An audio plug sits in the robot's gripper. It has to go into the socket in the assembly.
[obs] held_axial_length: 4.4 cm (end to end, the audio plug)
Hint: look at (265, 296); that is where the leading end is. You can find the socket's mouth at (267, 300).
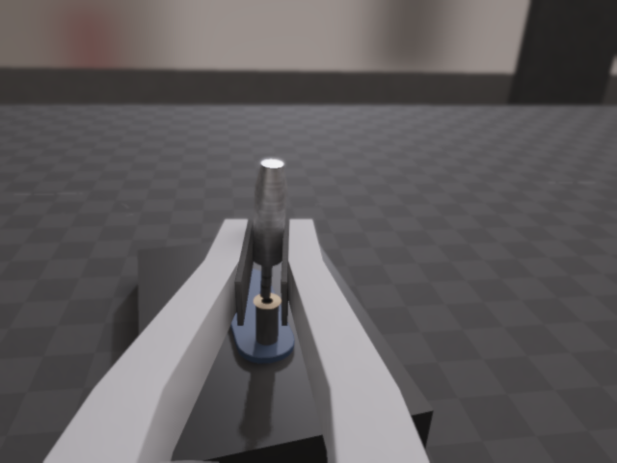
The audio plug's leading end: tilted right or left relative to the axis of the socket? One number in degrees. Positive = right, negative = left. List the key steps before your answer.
Leading end at (265, 296)
30 mm back along its center line: (269, 211)
If it were straight, that would be at (265, 210)
The difference has a component of 4.1 px right
At about 3.47 px/mm, that's 4.1 / 3.47 = 1.2 mm
Its rear end leans asin(1.2 / 30) = 2° that way, so its leading end points left
Final answer: -2
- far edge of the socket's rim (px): (267, 297)
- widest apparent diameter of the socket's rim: 12 px
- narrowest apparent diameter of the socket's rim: 7 px
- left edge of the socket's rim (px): (261, 300)
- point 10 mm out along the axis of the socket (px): (267, 274)
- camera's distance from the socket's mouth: 16.2 cm
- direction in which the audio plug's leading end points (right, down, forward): [-0.07, 0.88, 0.46]
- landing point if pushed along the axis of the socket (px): (265, 302)
